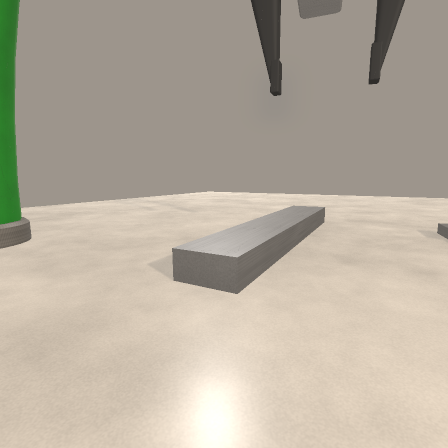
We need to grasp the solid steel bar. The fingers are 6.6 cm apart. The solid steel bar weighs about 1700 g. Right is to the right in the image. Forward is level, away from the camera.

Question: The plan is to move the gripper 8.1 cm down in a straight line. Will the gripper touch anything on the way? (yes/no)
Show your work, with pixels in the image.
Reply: Path of the gripper's tip: (321, 88) to (316, 192)
Height above the table: 12.8 cm to 4.6 cm
Nothing is in the way.
Answer: no
